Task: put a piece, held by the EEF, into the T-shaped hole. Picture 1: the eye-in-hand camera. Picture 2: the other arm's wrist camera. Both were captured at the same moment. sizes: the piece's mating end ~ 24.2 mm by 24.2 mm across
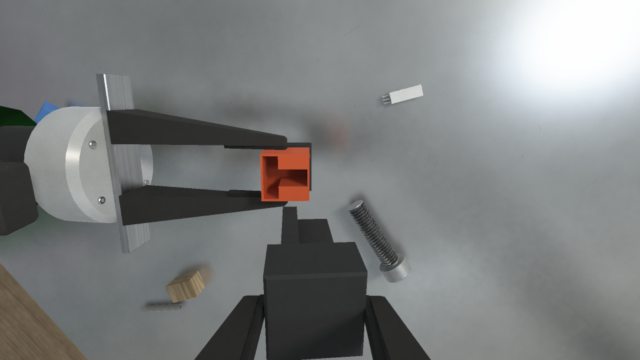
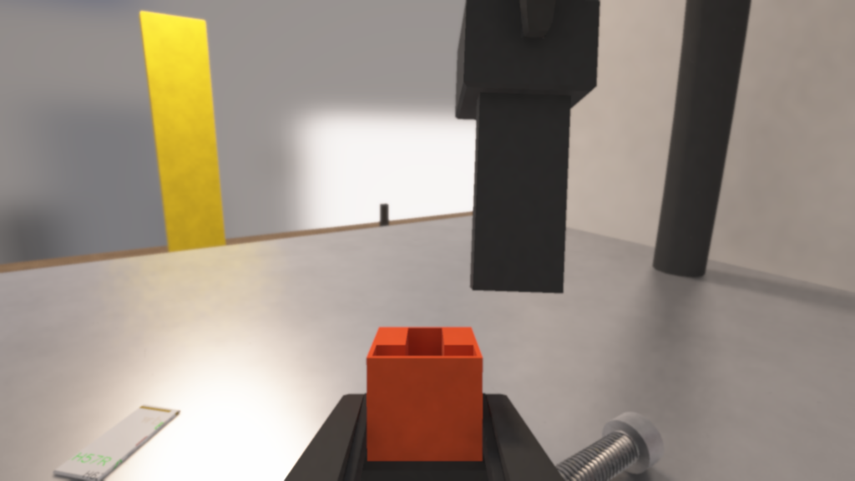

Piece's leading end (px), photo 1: (305, 226)
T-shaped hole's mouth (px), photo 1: (285, 177)
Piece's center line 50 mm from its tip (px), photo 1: (310, 276)
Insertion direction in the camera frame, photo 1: [-0.04, -0.24, 0.97]
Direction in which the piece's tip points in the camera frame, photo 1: [-0.09, -0.27, 0.96]
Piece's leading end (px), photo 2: (509, 286)
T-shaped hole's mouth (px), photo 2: (424, 340)
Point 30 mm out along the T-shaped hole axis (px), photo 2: (424, 229)
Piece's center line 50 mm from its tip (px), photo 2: (516, 115)
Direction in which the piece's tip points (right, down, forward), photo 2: [-0.04, 1.00, 0.01]
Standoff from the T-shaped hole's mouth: 12.7 mm
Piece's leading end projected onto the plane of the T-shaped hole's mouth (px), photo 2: (508, 328)
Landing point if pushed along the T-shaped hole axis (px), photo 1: (305, 218)

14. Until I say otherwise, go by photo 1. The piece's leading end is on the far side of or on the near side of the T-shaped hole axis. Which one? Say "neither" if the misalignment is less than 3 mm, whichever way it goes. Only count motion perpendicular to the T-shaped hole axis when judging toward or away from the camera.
Far side

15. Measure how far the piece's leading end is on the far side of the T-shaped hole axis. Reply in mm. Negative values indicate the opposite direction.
23.1

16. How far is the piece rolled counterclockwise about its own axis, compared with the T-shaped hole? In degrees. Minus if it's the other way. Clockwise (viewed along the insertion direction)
0

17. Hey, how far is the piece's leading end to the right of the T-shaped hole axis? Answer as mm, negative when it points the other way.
14.4

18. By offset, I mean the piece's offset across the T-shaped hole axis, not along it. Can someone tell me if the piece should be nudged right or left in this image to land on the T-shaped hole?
It should be nudged left.

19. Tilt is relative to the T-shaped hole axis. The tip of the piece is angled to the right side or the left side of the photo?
It is angled to the left side.

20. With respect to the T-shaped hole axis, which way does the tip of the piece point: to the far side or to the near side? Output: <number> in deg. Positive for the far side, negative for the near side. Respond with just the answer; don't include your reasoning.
-2

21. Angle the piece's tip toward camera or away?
away
